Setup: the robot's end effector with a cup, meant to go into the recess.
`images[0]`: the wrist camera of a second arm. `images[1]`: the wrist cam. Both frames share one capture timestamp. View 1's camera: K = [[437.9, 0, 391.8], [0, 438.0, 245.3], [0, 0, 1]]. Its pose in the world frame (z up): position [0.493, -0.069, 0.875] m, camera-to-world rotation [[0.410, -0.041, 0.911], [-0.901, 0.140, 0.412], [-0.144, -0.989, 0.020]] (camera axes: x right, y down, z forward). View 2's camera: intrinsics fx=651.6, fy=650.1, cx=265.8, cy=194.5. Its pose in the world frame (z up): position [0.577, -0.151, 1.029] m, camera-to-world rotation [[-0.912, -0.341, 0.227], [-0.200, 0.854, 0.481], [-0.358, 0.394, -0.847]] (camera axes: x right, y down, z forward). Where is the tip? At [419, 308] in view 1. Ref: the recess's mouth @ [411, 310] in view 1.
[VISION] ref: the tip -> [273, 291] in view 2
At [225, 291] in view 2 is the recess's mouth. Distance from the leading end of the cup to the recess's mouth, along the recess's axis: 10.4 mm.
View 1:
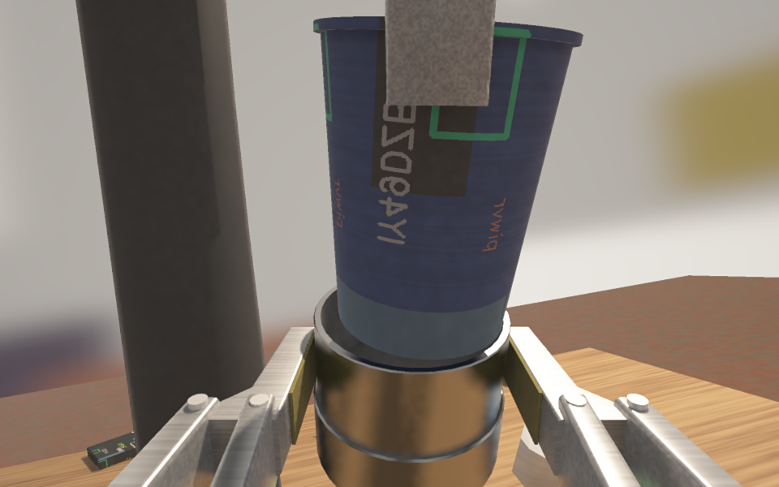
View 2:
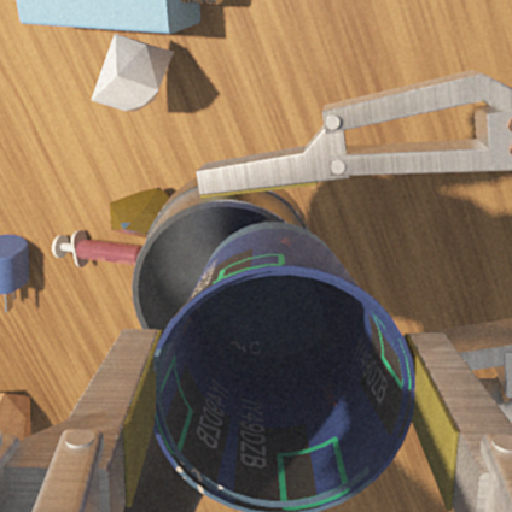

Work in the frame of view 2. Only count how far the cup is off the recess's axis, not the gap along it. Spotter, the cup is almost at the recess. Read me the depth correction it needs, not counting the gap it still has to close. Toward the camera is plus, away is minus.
-4 mm
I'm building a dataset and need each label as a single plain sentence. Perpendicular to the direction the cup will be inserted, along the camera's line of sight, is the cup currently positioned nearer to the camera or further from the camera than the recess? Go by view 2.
It is positioned nearer to the camera.
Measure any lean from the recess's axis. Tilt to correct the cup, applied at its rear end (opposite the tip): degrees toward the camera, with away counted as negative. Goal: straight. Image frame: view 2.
-2°
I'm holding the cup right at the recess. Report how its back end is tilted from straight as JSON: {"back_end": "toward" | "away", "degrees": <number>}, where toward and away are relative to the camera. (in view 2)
{"back_end": "toward", "degrees": 2}
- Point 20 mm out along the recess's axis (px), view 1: [413, 255]
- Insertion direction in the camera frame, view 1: [-0.02, 0.92, 0.38]
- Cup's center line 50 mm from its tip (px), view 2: [278, 352]
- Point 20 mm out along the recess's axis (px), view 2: [222, 313]
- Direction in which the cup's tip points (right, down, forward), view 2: [-0.02, -0.17, 0.99]
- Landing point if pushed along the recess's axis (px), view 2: [272, 281]
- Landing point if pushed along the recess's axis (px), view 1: [418, 338]
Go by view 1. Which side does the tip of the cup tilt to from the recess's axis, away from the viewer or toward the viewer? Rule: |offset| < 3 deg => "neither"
neither
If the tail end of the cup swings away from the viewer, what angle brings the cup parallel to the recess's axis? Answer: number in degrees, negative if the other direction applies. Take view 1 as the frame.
1
